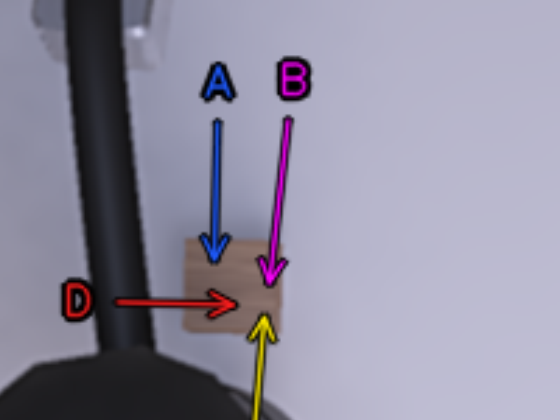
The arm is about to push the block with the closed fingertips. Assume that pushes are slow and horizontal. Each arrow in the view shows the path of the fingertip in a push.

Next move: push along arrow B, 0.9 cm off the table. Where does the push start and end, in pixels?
From (288, 119) to (269, 282)

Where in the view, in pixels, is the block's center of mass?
(233, 287)

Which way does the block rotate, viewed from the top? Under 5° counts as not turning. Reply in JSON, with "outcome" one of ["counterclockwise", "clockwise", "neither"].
{"outcome": "clockwise"}
